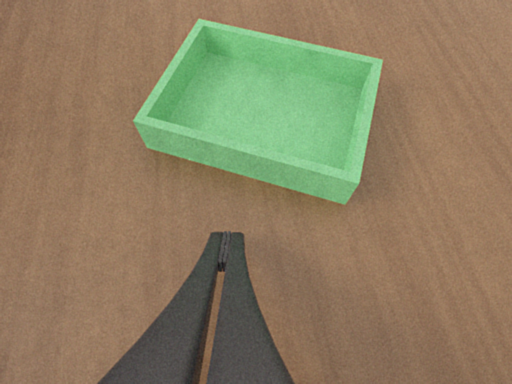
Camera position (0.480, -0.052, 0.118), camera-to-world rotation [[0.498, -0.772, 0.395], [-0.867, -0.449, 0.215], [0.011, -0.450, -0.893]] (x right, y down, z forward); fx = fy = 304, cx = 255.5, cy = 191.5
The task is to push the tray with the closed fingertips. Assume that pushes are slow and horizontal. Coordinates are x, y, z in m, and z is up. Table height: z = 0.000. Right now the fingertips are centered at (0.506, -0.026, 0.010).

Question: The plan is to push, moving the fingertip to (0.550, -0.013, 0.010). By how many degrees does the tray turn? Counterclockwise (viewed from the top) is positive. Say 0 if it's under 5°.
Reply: 0

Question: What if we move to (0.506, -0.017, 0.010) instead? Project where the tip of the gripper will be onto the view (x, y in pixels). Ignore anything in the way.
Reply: (206, 223)

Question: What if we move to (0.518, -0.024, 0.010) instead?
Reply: (239, 207)

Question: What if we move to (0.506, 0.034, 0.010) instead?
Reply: (104, 165)
